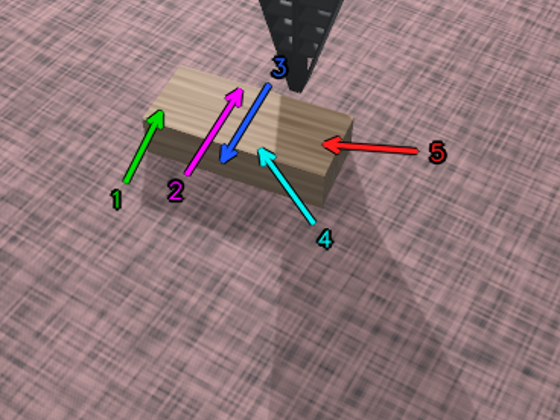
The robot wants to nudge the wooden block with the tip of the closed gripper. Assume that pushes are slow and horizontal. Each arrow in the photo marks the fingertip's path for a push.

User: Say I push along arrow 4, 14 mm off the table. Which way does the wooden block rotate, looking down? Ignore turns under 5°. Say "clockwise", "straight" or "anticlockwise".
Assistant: anticlockwise
